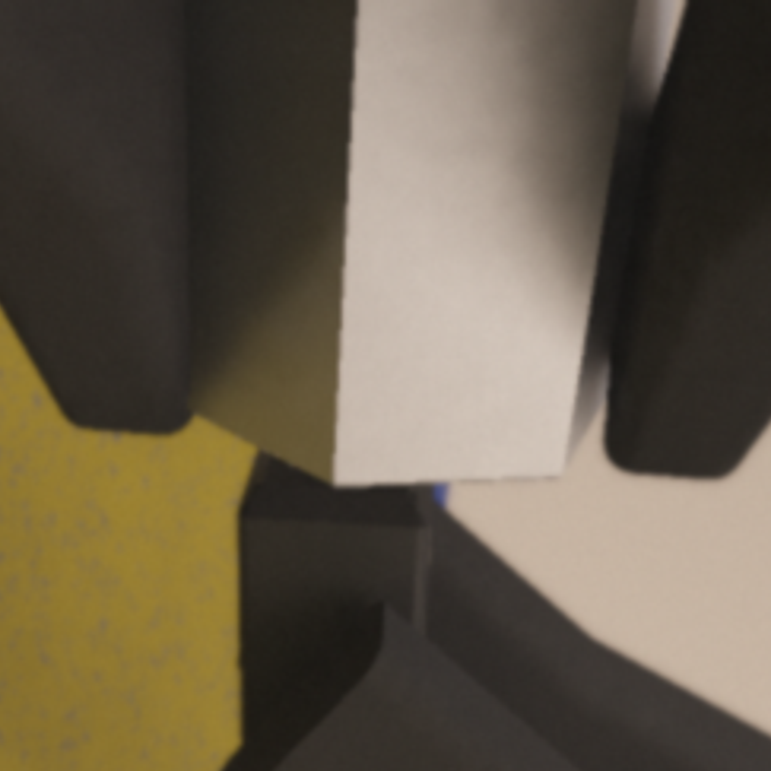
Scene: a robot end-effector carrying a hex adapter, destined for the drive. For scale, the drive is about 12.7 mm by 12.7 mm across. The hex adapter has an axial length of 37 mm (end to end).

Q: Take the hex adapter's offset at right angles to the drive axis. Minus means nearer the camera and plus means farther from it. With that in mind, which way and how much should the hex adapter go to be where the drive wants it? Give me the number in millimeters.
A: +1 mm
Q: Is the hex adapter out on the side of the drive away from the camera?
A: No
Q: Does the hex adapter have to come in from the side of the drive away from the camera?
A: No
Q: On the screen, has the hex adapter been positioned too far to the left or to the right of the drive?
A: It has been positioned too far to the right.
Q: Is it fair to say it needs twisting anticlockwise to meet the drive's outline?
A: Yes
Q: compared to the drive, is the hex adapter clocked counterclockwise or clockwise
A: clockwise
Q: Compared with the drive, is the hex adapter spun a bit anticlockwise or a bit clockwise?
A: clockwise
